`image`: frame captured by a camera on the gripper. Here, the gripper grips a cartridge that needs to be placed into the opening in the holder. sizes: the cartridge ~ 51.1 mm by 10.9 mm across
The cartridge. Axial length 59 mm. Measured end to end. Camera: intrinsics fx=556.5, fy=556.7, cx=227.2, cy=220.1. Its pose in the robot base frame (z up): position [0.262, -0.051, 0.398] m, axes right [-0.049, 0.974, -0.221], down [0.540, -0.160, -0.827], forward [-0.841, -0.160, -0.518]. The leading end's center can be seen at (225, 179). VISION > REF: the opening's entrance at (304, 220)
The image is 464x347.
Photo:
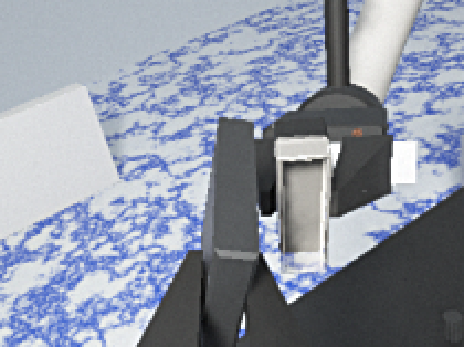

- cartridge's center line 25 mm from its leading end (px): (224, 231)
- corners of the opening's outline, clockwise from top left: (282, 162), (326, 159), (322, 269), (285, 271)
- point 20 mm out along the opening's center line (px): (309, 261)
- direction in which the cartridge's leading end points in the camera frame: [0.01, -0.69, 0.73]
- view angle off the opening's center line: 44.0°
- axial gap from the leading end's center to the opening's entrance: 0.5 mm
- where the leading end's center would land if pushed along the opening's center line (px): (225, 178)
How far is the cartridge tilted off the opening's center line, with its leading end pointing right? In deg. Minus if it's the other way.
0.0
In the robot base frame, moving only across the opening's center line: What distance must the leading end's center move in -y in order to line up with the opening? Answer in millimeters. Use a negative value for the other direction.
-23.8
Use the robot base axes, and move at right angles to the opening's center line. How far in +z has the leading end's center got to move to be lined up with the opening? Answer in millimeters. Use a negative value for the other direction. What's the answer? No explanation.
-25.3
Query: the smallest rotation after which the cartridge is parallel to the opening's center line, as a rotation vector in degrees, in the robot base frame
[0, 0, 0]
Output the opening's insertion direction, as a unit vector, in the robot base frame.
[-0.98, 0.00, 0.19]
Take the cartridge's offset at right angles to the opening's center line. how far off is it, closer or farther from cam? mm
closer, 22.5 mm
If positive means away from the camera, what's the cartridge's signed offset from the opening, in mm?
-22.5 mm
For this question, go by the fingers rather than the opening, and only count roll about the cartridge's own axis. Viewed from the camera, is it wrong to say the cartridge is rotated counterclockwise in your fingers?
Yes
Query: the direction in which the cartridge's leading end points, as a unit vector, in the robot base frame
[-0.98, 0.00, 0.19]
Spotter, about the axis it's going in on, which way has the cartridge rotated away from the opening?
Clockwise
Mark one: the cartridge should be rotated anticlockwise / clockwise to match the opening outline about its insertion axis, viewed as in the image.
anticlockwise
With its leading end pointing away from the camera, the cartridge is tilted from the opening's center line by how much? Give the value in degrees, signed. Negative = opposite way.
0.0
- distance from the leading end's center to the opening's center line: 35.1 mm
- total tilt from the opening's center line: 0.0°
